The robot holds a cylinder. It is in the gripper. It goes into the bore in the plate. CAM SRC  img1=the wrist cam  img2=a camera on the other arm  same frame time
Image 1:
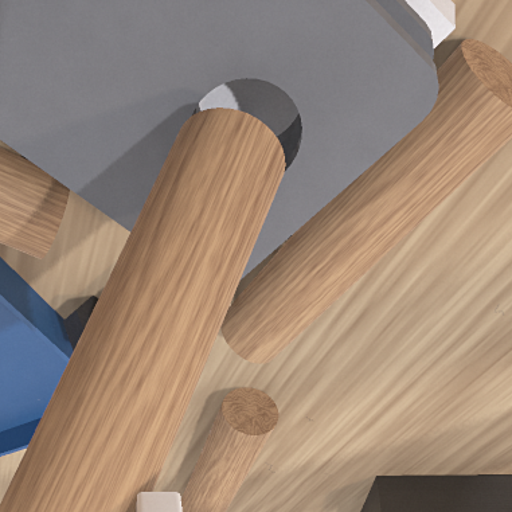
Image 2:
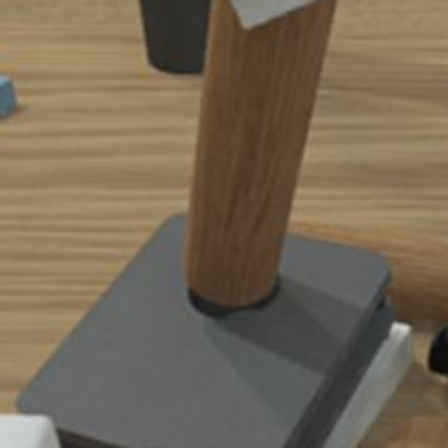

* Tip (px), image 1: (229, 157)
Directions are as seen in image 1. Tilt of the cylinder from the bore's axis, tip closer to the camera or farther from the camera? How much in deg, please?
Closer, 14.9°
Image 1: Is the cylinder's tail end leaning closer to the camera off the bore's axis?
No
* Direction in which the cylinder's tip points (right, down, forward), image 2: [-0.23, 0.55, 0.80]
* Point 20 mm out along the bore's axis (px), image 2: (222, 234)
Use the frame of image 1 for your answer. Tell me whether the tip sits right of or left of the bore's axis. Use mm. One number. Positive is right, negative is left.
-2.5
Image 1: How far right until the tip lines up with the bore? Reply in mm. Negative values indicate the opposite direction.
2.5
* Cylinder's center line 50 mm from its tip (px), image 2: (251, 141)
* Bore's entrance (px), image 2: (234, 287)
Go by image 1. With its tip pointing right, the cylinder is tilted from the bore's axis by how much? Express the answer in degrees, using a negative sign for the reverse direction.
11.3
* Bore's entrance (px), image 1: (243, 138)
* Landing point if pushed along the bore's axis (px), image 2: (235, 293)
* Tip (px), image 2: (229, 268)
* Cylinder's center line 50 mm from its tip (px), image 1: (153, 328)
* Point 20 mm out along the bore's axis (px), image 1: (235, 185)
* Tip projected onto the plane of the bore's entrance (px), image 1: (233, 136)
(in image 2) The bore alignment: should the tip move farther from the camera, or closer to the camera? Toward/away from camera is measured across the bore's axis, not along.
Farther
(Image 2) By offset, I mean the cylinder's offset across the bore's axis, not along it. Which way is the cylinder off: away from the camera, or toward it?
toward
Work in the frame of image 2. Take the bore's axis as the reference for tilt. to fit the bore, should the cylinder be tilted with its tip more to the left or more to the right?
right
